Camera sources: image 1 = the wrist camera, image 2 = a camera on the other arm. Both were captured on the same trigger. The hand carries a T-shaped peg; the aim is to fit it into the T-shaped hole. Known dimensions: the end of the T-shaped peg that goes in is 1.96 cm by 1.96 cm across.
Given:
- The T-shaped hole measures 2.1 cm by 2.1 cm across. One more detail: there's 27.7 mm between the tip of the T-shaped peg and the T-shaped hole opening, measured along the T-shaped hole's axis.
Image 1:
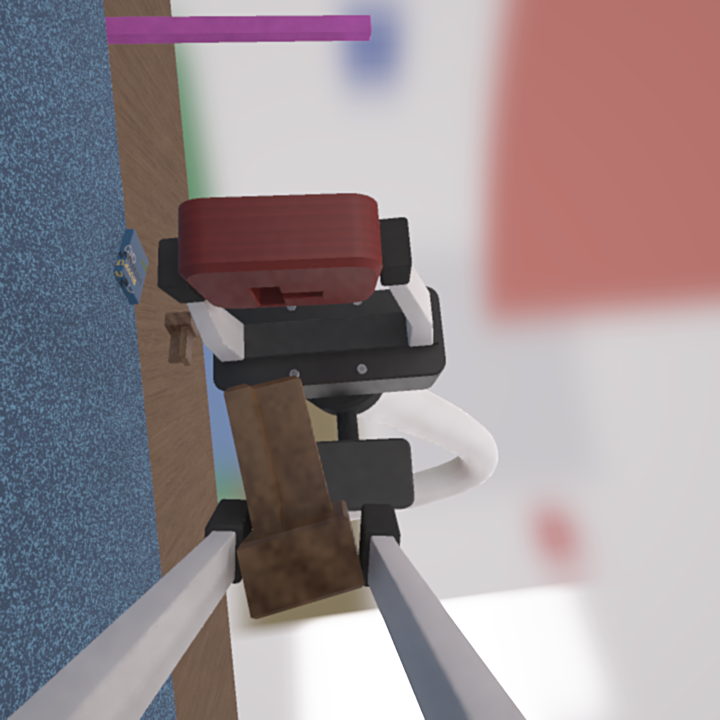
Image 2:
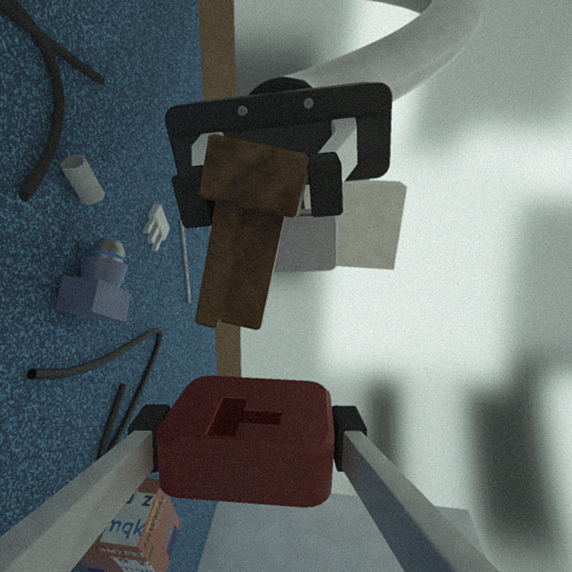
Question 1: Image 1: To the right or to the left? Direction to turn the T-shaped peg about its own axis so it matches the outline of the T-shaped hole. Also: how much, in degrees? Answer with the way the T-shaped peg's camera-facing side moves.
0°
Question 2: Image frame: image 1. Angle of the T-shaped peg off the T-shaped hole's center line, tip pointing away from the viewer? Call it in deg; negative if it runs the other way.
3
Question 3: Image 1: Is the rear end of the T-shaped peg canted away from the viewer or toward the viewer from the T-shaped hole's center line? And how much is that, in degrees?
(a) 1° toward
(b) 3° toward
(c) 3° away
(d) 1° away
b
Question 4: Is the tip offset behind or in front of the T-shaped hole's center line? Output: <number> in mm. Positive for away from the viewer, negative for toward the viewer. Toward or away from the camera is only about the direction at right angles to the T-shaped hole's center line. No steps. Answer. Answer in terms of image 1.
-9.0
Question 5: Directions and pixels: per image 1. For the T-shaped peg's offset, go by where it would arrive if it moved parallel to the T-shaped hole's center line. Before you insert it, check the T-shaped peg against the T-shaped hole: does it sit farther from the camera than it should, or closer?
Closer
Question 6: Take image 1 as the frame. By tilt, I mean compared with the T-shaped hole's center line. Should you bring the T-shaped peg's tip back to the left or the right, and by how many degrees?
The right, 11°
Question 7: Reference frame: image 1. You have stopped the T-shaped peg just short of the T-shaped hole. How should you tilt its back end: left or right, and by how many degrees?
Left, 11°
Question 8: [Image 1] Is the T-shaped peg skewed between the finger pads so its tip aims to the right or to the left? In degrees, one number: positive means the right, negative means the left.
-17
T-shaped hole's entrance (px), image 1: (289, 296)
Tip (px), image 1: (265, 383)
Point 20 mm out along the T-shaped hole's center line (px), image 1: (291, 359)
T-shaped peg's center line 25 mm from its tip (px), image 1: (285, 471)
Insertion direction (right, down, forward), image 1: [-0.06, -0.99, 0.13]
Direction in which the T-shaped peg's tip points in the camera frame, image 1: [-0.25, -0.96, 0.15]
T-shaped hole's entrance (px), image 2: (247, 415)
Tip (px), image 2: (231, 322)
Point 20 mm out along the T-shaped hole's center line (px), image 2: (247, 357)
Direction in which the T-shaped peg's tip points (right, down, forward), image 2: [-0.21, 0.96, 0.19]
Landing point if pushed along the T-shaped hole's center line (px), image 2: (232, 398)
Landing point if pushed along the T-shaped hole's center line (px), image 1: (261, 288)
